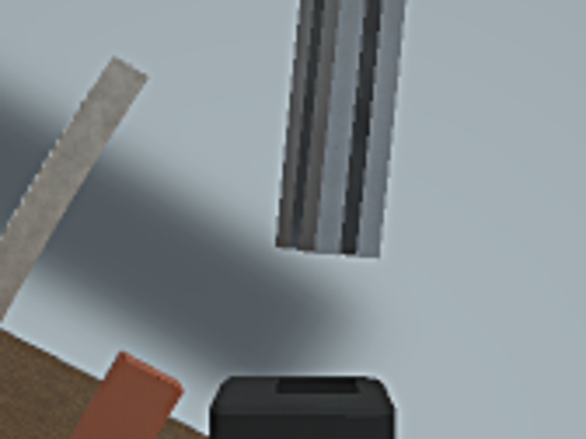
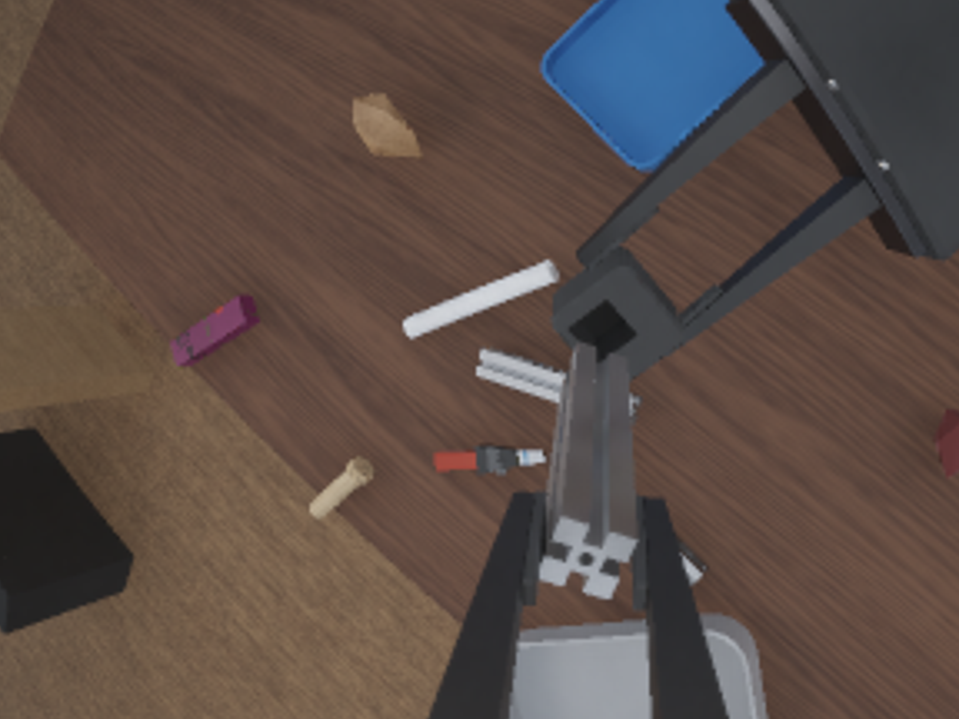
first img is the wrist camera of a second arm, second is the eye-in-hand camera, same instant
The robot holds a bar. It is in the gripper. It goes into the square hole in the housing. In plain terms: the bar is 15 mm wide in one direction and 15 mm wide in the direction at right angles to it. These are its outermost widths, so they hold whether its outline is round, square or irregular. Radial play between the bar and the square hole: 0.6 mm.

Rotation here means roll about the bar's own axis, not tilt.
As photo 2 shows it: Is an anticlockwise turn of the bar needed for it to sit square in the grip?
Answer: Yes
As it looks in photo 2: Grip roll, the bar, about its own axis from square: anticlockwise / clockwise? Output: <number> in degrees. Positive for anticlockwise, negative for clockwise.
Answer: -17.7
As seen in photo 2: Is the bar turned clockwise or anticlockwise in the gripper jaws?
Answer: Clockwise
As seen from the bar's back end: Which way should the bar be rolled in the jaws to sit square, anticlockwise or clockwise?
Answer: Anticlockwise
